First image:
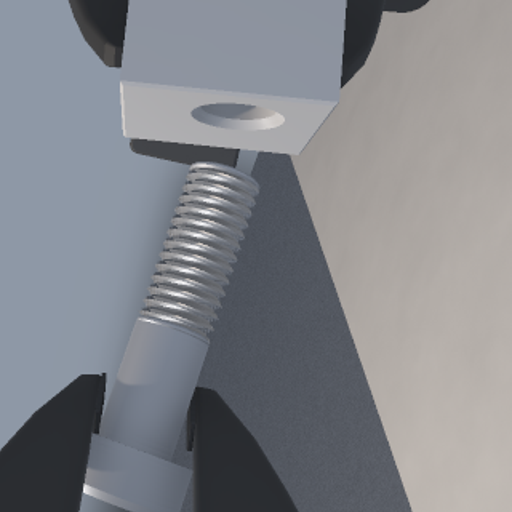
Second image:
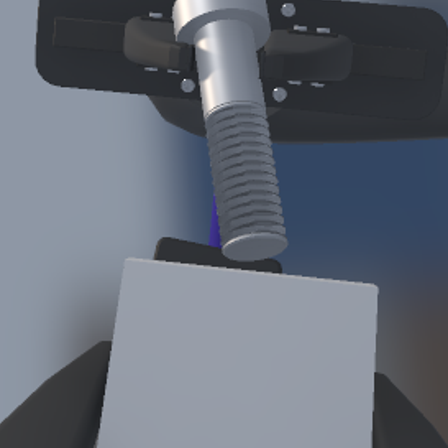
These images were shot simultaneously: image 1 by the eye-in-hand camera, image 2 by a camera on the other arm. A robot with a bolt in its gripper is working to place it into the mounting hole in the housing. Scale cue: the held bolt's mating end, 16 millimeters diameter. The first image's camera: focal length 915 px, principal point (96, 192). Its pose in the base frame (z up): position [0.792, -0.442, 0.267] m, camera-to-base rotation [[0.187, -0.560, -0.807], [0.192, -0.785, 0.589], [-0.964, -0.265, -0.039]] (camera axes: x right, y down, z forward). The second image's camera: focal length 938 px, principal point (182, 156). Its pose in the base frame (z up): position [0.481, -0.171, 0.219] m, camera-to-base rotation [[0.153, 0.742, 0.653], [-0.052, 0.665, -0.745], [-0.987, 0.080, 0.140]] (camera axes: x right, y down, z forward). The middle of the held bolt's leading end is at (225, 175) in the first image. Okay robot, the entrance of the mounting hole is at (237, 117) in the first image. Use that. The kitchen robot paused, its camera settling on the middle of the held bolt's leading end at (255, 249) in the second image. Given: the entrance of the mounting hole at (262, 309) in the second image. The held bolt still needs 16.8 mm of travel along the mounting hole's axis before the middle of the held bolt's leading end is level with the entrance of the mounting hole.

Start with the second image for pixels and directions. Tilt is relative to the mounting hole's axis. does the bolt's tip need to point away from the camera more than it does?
yes
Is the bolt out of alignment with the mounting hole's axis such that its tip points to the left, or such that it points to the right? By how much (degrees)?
13.1° right
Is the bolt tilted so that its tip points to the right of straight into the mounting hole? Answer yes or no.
yes
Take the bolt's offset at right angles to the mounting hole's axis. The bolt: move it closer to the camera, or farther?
Closer
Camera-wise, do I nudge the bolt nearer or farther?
nearer
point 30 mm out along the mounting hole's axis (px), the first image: (225, 246)
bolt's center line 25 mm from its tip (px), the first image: (188, 285)
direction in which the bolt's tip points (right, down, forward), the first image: [0.34, -0.91, 0.24]
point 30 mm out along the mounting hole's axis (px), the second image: (273, 178)
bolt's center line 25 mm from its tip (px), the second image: (240, 153)
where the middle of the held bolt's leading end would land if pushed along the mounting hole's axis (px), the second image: (248, 321)
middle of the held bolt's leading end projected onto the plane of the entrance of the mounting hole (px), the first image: (232, 100)
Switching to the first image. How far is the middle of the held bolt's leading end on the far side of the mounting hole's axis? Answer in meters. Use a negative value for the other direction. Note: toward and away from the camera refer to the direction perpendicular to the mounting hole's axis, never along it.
-0.0128
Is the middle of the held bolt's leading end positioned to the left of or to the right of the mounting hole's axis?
left
